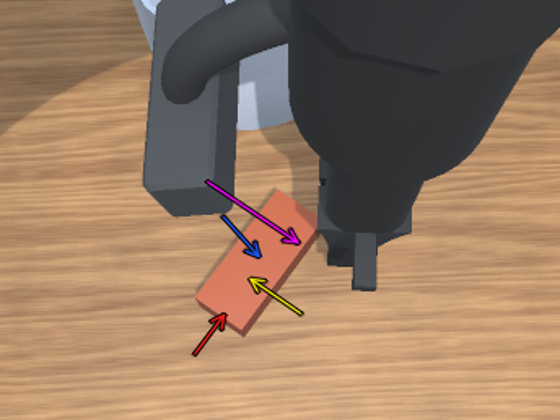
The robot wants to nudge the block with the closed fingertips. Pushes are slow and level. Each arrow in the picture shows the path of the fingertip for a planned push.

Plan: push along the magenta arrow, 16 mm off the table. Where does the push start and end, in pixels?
From (207, 181) to (297, 242)

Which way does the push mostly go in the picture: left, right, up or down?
right

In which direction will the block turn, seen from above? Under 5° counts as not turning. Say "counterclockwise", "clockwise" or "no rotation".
clockwise
